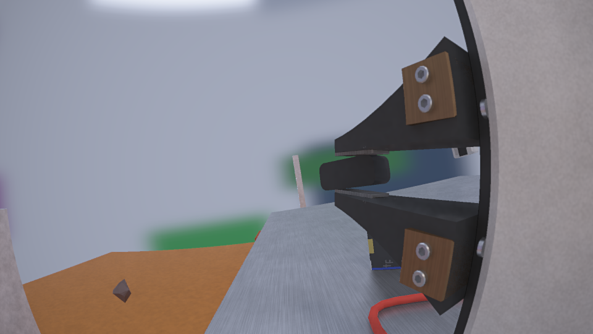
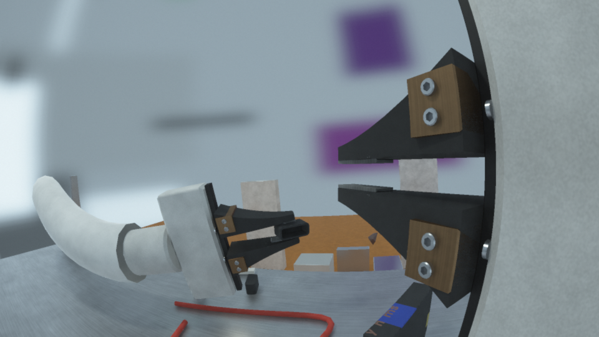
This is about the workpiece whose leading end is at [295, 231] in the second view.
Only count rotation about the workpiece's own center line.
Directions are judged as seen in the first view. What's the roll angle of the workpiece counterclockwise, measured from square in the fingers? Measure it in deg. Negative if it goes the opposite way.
9
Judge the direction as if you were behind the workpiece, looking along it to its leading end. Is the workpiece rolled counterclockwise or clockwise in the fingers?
counterclockwise
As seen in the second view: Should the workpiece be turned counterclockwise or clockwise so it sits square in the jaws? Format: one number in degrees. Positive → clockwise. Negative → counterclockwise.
-9
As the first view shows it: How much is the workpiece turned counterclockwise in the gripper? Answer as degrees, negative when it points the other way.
9
